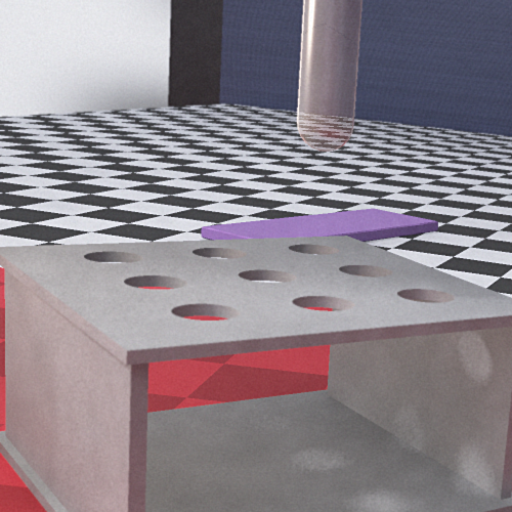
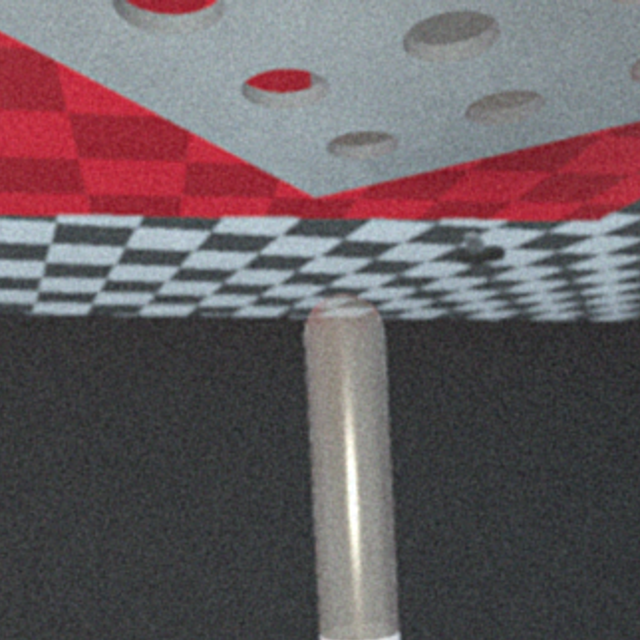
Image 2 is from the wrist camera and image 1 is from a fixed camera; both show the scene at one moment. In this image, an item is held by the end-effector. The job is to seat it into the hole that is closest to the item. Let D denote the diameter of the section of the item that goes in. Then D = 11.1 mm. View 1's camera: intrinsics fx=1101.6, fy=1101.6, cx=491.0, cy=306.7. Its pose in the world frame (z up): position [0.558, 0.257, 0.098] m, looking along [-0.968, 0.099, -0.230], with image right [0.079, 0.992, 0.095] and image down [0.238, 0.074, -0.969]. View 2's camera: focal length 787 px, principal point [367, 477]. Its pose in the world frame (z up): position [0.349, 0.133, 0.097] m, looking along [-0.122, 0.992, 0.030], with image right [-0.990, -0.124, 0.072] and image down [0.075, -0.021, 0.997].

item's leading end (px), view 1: [323, 150]
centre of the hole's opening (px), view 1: [323, 303]
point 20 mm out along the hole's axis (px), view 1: [329, 203]
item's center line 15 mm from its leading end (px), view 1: [328, 73]
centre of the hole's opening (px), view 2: [285, 90]
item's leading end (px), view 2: [342, 295]
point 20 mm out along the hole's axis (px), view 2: [296, 232]
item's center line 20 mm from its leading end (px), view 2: [349, 438]
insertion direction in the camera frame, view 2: [-0.07, -1.00, -0.03]
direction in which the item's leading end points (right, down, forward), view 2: [-0.05, -1.00, -0.03]
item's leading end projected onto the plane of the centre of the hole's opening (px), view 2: [327, 82]
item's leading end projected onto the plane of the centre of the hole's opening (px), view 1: [315, 295]

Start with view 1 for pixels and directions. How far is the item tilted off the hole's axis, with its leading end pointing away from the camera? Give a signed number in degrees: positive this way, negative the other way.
1

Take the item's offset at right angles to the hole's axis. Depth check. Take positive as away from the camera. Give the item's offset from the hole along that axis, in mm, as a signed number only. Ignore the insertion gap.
+5.8
